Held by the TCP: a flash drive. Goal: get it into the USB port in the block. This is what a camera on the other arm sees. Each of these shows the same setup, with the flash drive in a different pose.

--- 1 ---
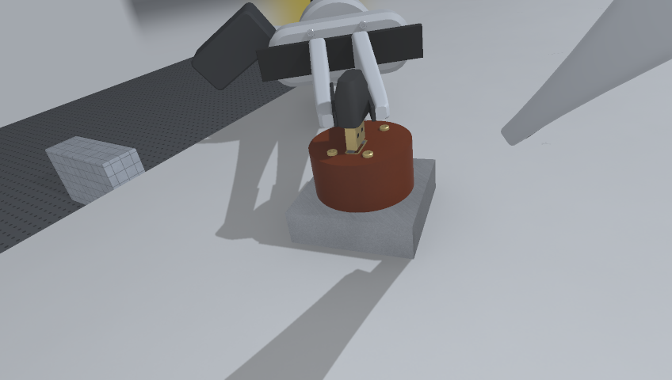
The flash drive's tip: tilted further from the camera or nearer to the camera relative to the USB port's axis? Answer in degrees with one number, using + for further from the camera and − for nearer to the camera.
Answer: 5
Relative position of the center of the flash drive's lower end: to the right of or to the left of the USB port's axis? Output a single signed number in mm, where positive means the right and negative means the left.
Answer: 0.0
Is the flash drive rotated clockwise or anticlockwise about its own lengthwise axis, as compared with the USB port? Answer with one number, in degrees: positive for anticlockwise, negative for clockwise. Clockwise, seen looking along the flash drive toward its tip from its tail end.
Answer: -1
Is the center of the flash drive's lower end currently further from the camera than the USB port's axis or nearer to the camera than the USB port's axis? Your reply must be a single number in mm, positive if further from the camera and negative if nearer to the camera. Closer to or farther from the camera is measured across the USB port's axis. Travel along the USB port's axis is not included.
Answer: -0.2
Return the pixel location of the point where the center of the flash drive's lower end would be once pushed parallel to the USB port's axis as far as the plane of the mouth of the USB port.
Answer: (356, 146)

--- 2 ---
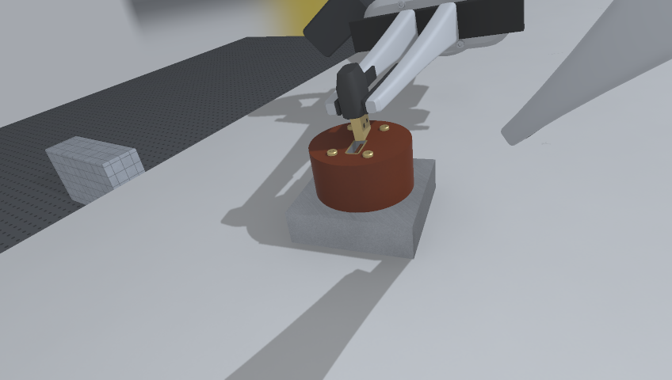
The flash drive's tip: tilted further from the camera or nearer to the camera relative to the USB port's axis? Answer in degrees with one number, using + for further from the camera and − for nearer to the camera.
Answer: 1
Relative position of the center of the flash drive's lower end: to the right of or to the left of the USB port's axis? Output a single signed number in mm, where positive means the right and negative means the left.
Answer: 3.6
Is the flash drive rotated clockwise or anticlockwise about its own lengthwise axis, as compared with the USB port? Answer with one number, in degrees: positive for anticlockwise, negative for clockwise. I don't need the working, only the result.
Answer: 3
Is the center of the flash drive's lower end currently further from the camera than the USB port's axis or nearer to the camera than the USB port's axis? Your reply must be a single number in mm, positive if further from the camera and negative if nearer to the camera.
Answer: 8.1
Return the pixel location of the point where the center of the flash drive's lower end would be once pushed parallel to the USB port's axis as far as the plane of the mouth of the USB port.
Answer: (363, 138)

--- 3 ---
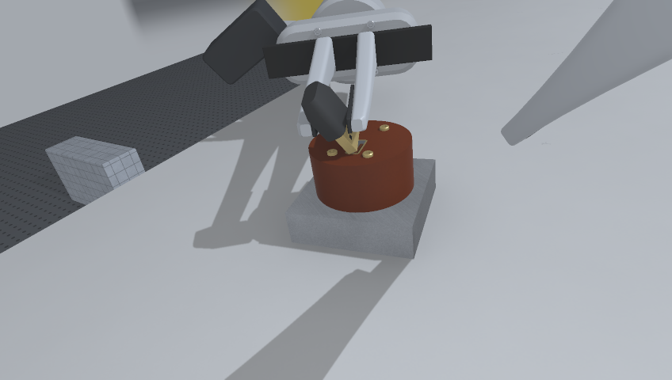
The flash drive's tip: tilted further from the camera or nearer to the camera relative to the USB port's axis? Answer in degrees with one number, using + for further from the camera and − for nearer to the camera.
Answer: 14
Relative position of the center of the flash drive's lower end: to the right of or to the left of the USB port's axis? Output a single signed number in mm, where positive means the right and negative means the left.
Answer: -0.7
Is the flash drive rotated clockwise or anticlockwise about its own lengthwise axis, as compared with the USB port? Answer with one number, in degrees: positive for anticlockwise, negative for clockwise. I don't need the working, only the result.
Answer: 6
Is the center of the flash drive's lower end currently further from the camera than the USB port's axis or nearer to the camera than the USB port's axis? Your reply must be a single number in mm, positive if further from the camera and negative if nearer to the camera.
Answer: -2.0
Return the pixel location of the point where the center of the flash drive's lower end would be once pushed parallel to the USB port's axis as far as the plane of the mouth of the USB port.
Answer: (355, 148)

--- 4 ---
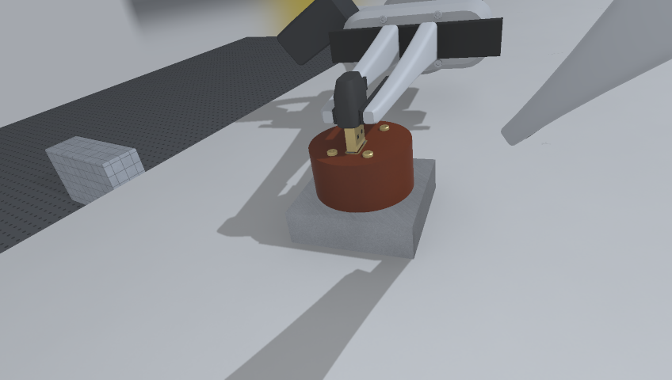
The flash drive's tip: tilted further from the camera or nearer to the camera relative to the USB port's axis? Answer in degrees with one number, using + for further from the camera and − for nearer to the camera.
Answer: 0
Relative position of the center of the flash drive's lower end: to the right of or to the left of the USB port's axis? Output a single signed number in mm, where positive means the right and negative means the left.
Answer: 0.0
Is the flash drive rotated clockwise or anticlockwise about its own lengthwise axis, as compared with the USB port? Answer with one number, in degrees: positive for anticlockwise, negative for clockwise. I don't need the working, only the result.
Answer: 0
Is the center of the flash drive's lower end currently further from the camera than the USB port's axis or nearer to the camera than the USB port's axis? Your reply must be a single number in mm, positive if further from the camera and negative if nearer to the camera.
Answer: 0.0
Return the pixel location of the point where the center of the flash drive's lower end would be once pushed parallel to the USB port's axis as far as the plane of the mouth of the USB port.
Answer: (356, 146)

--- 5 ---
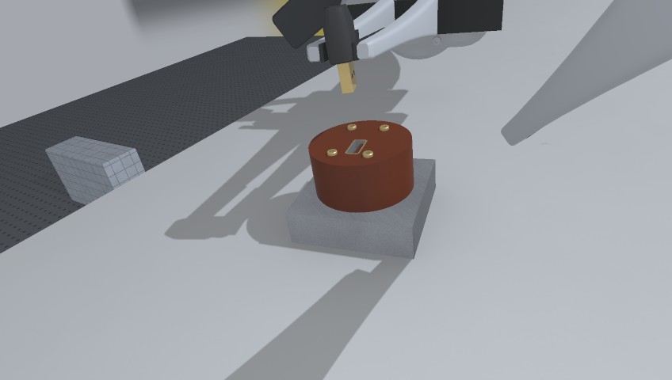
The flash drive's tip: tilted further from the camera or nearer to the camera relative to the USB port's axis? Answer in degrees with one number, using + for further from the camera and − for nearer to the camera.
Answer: -4
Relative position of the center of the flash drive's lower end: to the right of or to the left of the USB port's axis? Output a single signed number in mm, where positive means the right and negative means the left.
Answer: 0.2
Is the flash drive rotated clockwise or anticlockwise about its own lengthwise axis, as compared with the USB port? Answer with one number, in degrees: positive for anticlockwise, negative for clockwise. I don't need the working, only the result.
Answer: 11
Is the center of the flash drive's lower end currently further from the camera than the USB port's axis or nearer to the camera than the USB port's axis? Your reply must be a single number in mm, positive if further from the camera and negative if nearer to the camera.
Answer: -2.1
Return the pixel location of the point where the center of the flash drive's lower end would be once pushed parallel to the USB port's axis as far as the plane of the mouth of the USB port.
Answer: (357, 148)

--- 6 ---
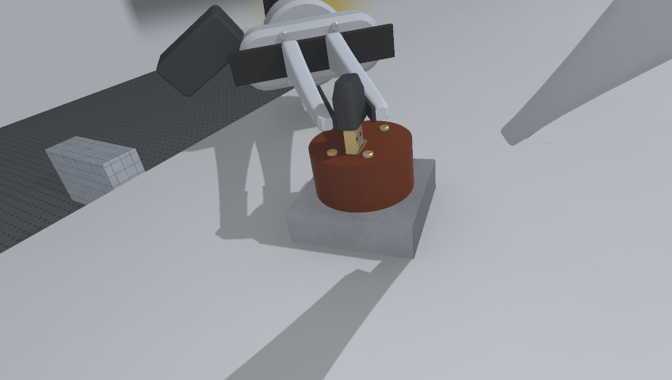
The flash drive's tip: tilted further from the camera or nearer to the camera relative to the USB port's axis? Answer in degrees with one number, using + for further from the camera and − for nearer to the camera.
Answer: 0
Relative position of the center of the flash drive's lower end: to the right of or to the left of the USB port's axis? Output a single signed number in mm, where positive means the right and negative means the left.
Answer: -0.7
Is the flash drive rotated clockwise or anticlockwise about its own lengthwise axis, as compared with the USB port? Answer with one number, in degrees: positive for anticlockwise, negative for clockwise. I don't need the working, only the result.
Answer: 2
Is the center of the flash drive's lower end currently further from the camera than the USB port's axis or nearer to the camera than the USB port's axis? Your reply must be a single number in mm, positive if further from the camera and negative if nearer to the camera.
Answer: -1.8
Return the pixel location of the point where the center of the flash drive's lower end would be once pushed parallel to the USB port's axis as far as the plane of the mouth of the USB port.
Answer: (355, 148)

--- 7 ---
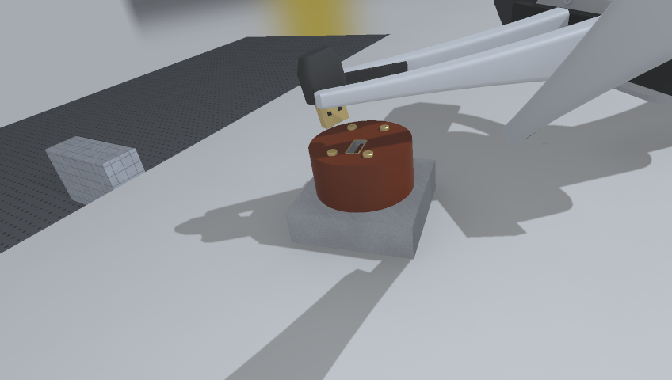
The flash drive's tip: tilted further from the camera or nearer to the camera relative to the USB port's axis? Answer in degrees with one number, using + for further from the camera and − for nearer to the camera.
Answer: 0
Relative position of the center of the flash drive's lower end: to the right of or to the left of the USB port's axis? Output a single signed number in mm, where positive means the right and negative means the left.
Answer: -7.6
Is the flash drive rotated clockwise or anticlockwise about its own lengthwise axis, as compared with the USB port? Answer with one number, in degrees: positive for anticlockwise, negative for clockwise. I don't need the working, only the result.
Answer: -37
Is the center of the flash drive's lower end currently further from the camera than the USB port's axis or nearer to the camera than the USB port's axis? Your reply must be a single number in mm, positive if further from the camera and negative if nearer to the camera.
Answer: 3.0
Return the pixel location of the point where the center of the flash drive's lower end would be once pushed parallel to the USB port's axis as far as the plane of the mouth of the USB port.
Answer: (338, 146)
